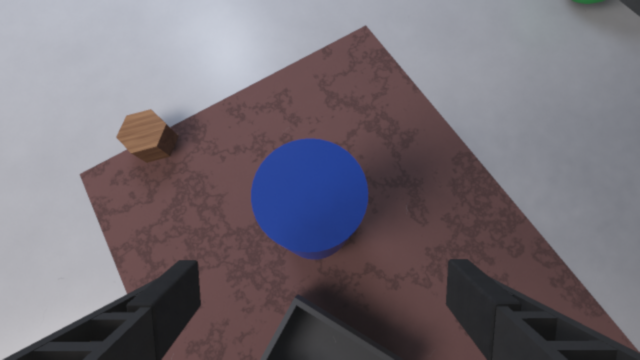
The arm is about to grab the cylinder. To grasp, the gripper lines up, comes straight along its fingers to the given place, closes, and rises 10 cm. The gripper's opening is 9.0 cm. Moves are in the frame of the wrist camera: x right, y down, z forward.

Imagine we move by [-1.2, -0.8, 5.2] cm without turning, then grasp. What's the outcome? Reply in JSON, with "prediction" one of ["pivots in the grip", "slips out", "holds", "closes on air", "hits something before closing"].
{"prediction": "slips out"}
